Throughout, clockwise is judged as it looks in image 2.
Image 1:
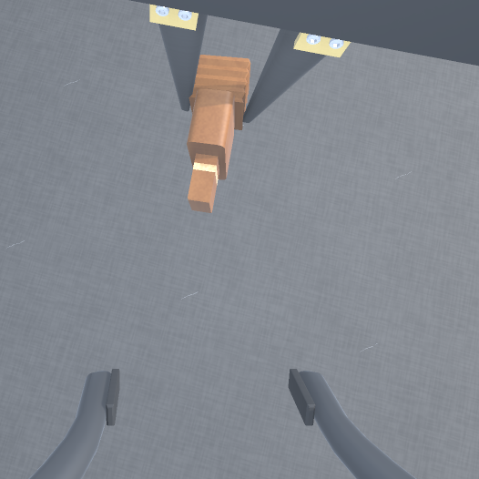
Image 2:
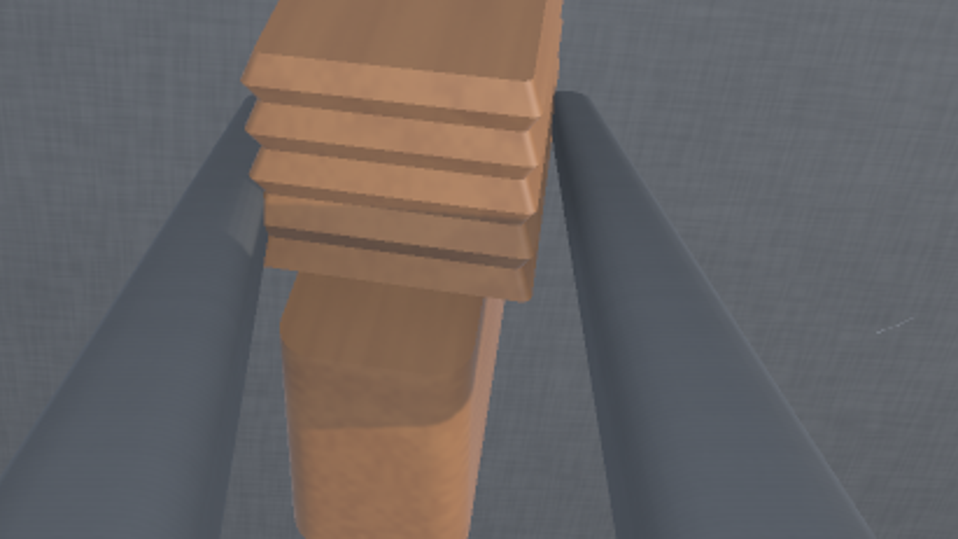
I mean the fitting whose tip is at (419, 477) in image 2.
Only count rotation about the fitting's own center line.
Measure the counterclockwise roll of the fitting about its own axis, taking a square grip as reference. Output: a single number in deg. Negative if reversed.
-10
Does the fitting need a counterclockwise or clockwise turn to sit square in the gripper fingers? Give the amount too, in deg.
counterclockwise, 10 deg
